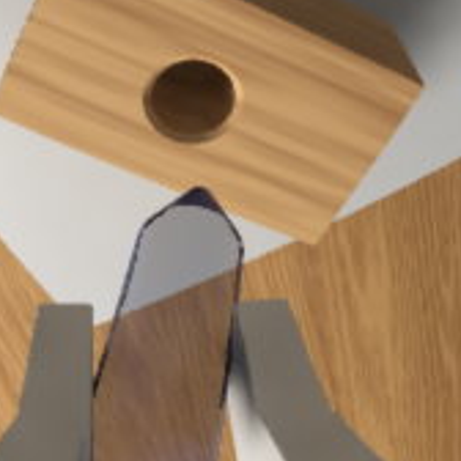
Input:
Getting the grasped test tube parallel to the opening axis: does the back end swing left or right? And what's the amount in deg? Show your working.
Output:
Tip at (200,196)
50 mm back along its center line: (171,341)
If it were straight, that would be at (203,347)
The difference has a component of 32.1 px left
At about 5.34 px/mm, that's 32.1 / 5.34 = 6.0 mm
Its back end leans asin(6.0 / 50) = 7° that way, so its tip points right
So: Right, 7°
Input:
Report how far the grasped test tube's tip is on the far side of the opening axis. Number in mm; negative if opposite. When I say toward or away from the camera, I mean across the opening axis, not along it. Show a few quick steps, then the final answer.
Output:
Tip at (200,196), opening at (193,101)
Gap along the axis ≈ 43.7 mm
Pushed straight in, it lands at (197,106)
Its miss has a component of 5.6 px to the far side
Scale that way ≈ 3.1 px/mm
Offset = 5.6 / 3.1 = 1.8 mm
So: 1.8
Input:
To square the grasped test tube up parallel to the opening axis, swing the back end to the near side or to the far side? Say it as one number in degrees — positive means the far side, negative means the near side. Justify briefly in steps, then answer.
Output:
Tip at (200,196)
50 mm back along its center line: (171,341)
If it were straight, that would be at (203,347)
The difference has a component of 5.7 px to the near side
At about 3.64 px/mm, that's 5.7 / 3.64 = 1.6 mm
Its back end leans asin(1.6 / 50) = 2° that way, so its tip points to the far side
So: 2
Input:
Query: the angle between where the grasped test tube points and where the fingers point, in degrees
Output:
13°
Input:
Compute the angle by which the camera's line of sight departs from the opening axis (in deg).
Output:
29°
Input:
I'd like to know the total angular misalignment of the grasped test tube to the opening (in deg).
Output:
7°
